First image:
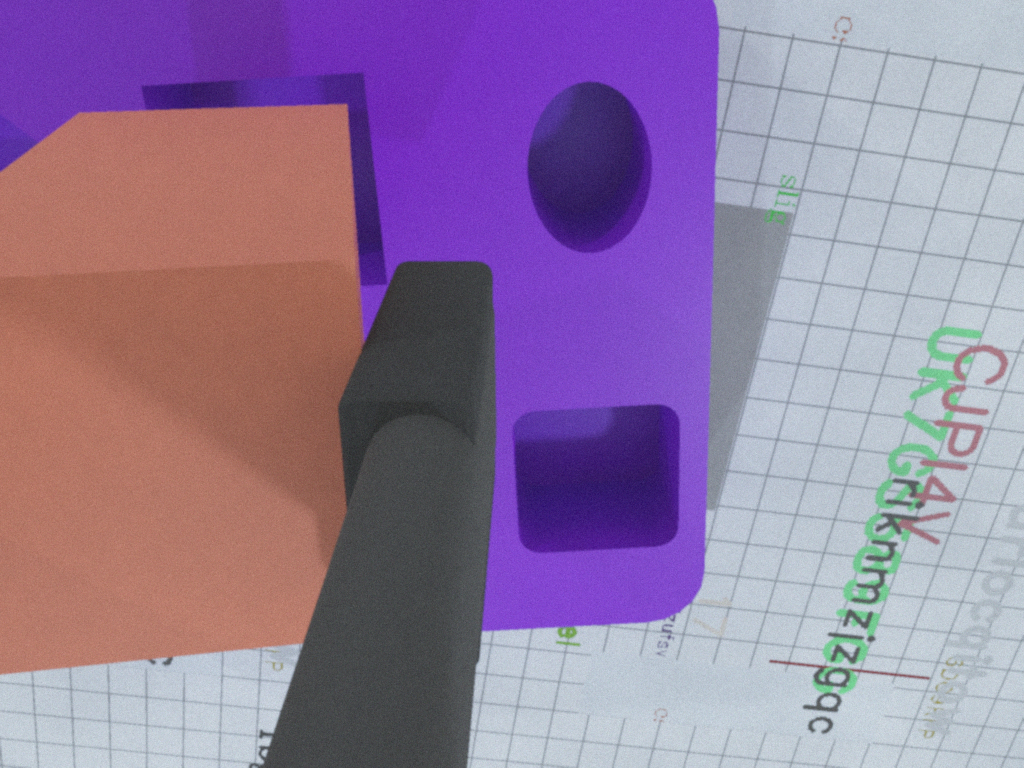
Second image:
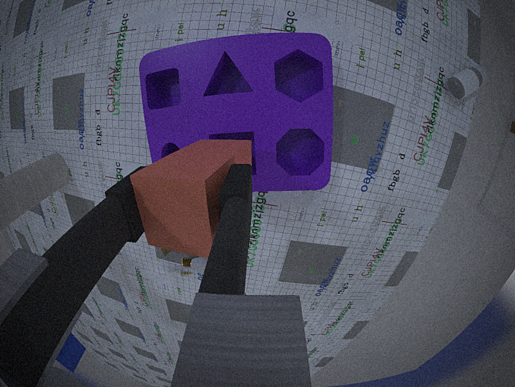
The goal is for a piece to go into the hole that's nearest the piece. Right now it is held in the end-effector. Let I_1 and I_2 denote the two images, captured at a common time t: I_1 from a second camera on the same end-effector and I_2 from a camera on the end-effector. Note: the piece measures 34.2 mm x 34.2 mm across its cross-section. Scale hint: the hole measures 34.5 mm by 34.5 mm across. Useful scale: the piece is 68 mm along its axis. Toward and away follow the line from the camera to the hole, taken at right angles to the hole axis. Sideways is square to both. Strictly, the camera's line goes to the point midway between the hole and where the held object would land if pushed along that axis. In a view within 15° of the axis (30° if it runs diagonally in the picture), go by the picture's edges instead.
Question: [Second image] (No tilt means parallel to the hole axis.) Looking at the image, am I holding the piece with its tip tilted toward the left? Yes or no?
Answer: No

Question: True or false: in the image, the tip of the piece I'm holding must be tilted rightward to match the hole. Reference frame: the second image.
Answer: False

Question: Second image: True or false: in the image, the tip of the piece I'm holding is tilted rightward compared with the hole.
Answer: True

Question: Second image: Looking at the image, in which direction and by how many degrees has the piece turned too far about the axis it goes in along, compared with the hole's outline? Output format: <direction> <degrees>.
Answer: clockwise 3
